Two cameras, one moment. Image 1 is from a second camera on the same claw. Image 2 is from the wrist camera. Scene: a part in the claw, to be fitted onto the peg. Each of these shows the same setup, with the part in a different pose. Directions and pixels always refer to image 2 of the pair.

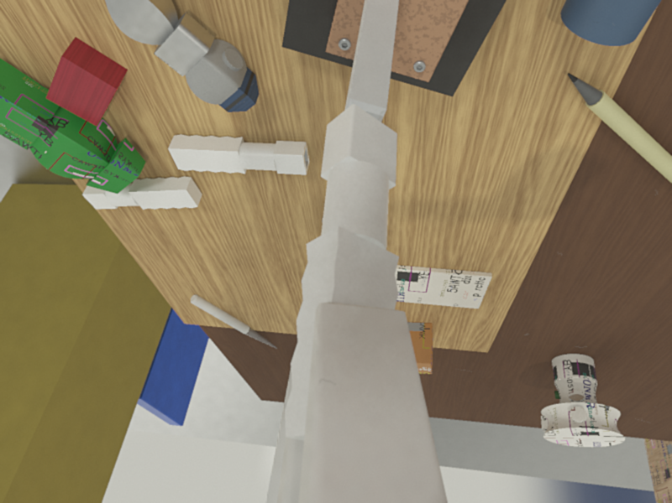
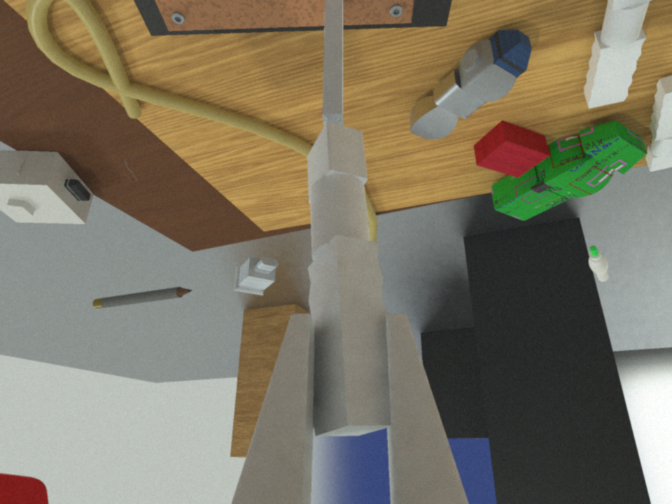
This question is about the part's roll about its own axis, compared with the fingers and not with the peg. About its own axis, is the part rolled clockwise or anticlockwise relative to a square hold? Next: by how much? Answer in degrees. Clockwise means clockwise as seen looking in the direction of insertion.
26.4° clockwise
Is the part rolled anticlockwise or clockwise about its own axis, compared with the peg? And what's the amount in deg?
26.5° clockwise
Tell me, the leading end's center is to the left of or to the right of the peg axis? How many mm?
0.2 mm right
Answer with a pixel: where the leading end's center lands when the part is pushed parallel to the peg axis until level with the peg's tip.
(334, 129)
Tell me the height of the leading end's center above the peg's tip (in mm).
4.6

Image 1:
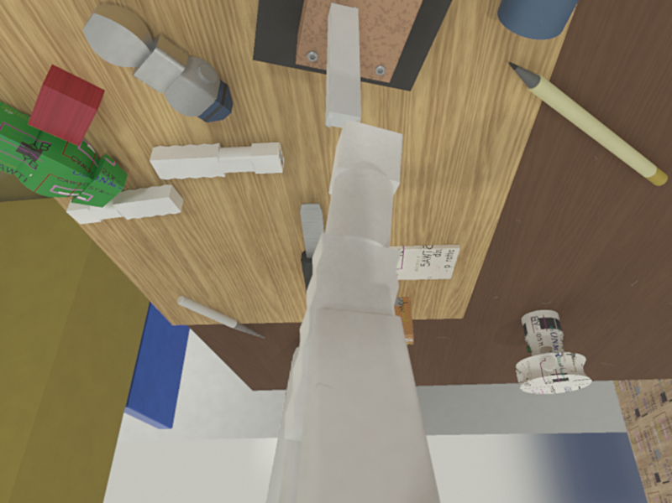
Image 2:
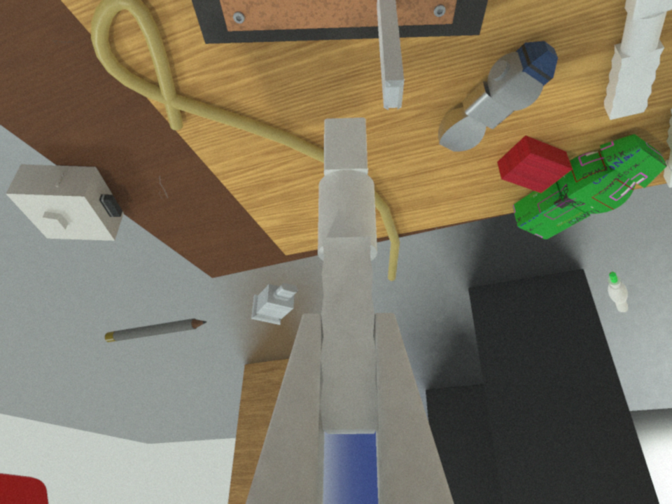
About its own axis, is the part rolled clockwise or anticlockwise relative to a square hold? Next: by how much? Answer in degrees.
0.0°
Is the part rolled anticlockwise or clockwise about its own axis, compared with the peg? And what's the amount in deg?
0.0°
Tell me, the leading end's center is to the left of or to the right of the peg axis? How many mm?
13.1 mm left
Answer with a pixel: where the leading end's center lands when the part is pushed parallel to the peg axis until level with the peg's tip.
(345, 89)
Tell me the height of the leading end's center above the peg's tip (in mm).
18.1

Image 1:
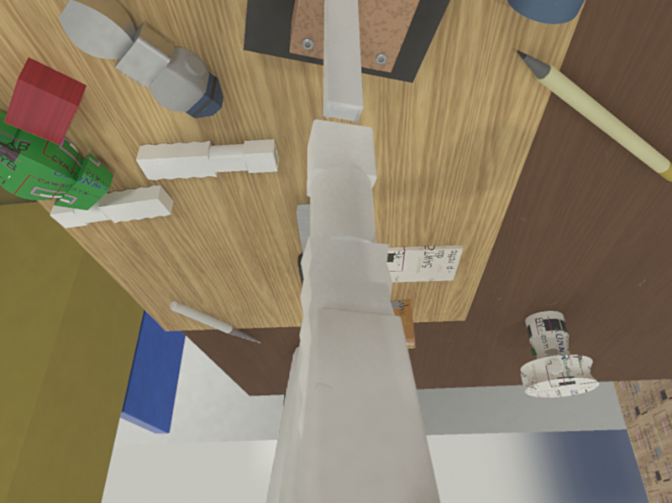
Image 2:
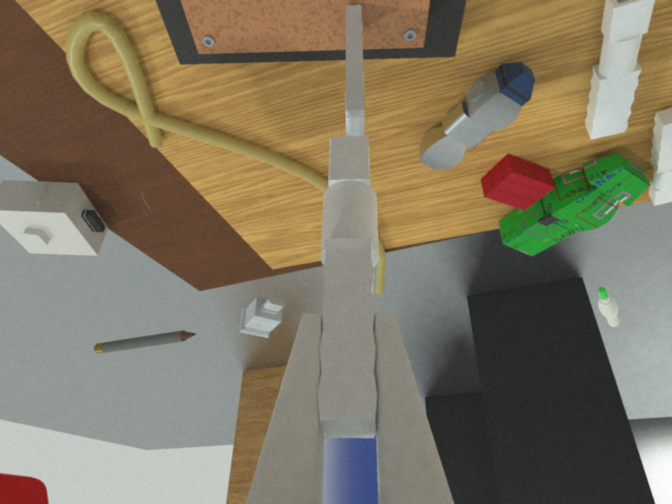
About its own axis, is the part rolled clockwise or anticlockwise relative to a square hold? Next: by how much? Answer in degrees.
0.9° anticlockwise
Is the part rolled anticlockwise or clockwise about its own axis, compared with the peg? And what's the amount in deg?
0.9° anticlockwise
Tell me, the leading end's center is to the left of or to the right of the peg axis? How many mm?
1.4 mm left
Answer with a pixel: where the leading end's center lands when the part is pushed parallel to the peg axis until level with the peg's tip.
(350, 130)
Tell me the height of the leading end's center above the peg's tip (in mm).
9.6

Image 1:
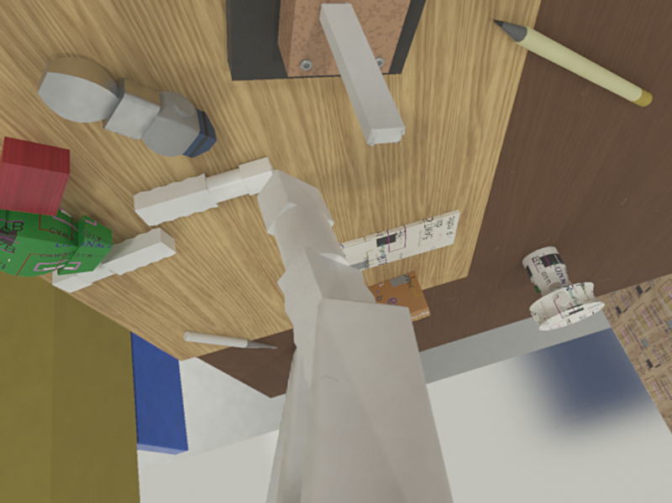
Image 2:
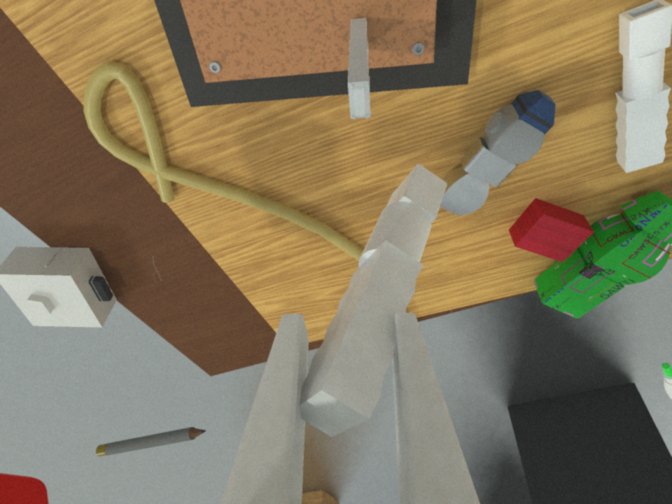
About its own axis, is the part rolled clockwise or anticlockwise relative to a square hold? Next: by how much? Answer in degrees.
29.1° clockwise
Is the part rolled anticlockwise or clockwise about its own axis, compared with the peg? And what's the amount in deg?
33.1° clockwise
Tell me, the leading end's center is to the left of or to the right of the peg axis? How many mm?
13.0 mm right
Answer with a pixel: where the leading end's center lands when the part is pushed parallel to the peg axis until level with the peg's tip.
(417, 184)
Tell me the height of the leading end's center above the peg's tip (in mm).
2.5
